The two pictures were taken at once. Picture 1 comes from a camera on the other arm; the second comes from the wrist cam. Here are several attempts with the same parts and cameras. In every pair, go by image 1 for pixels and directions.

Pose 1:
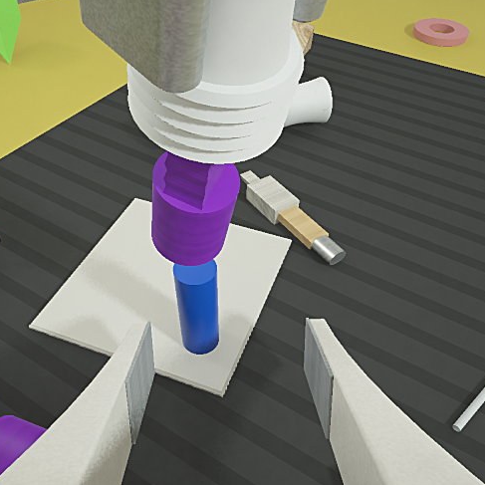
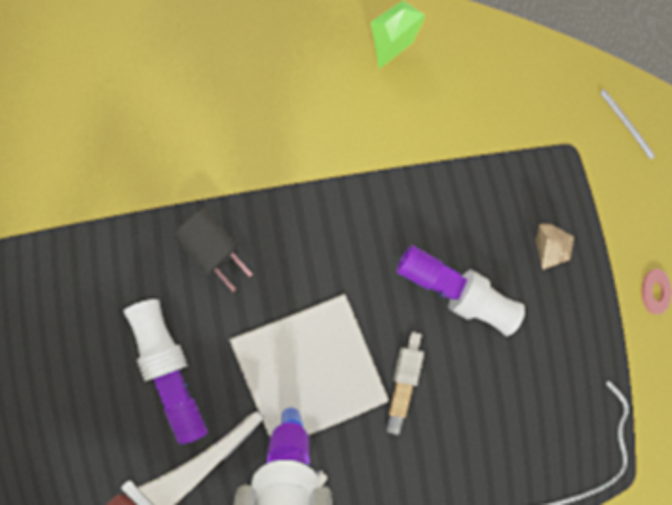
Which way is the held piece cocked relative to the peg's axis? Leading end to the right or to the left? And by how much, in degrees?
left, 8 degrees

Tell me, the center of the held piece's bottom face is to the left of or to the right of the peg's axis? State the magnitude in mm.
left, 1.0 mm

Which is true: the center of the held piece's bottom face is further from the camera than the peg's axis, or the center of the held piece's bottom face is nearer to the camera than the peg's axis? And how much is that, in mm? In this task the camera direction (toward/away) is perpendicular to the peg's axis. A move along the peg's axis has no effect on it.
nearer, 1.1 mm

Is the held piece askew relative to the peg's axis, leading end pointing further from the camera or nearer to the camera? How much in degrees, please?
further, 14 degrees
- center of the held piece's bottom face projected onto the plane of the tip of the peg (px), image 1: (191, 271)

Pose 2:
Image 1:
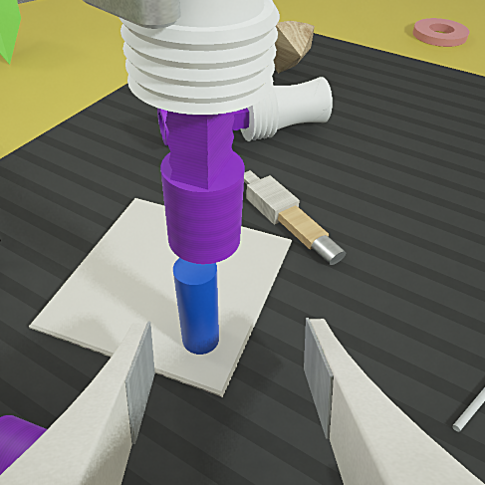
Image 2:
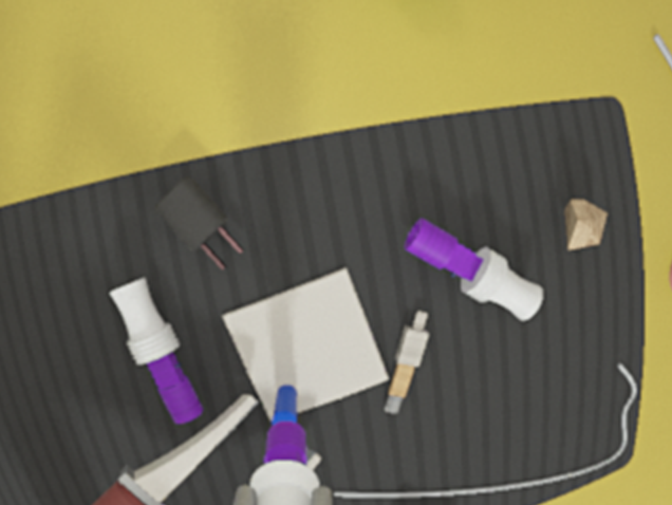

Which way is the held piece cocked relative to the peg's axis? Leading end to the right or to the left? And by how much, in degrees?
left, 1 degree

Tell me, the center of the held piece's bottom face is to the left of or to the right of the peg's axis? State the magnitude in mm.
right, 2.9 mm

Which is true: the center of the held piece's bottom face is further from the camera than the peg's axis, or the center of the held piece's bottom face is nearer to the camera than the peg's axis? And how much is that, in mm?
nearer, 0.8 mm

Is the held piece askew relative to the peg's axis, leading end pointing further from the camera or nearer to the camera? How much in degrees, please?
0 degrees
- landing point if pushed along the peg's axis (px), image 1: (206, 269)

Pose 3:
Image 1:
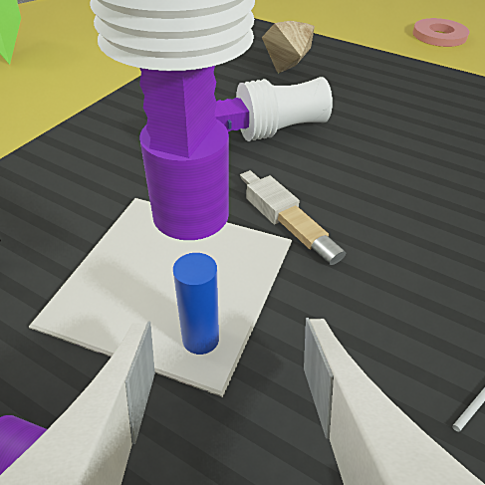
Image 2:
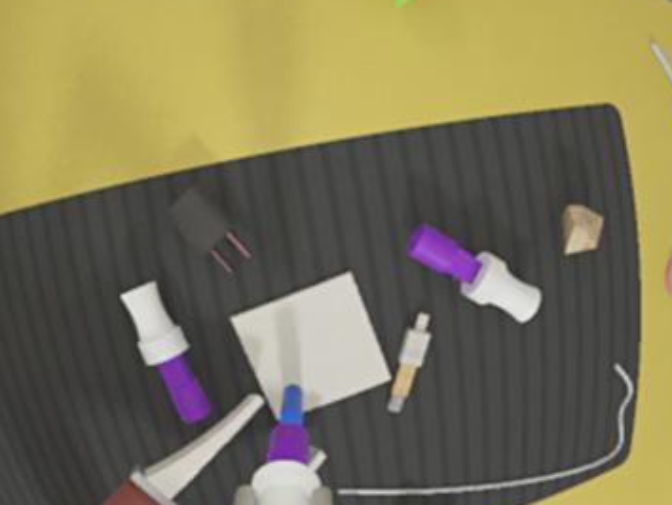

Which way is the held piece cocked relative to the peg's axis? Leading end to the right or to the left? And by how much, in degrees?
0 degrees

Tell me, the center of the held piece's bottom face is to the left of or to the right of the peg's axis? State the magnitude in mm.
0.0 mm

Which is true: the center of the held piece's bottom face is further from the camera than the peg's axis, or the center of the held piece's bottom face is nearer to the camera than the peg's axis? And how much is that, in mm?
0.0 mm

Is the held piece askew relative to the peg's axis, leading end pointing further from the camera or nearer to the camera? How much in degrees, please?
0 degrees
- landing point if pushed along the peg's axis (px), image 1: (195, 268)

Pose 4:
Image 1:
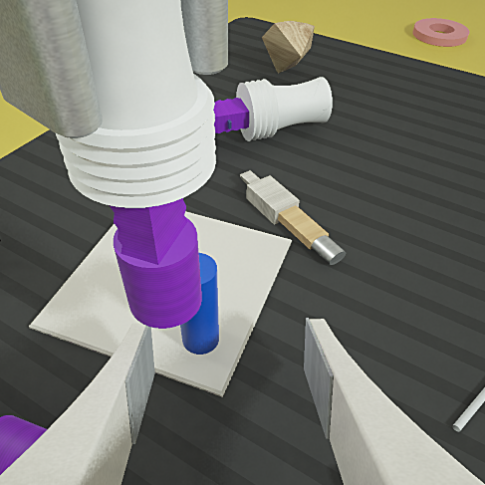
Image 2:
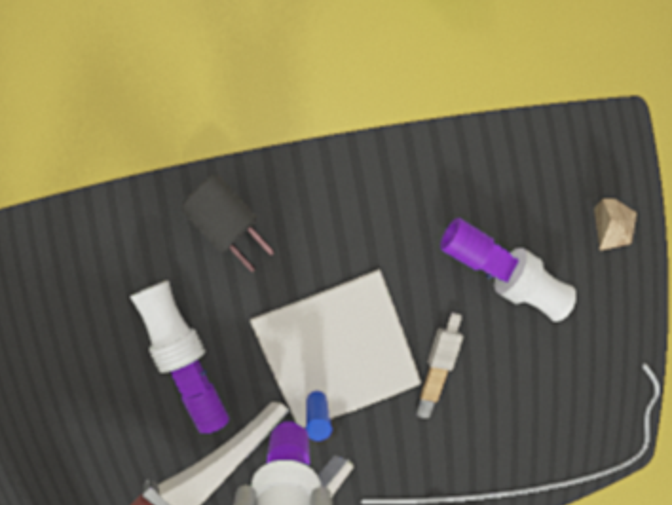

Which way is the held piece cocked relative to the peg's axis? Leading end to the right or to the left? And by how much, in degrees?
0 degrees

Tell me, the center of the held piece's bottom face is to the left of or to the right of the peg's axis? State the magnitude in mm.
left, 8.5 mm

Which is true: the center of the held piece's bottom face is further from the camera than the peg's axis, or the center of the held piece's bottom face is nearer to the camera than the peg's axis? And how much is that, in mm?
nearer, 11.2 mm

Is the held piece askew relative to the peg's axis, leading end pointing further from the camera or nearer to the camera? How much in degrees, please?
0 degrees
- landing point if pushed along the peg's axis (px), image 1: (166, 303)
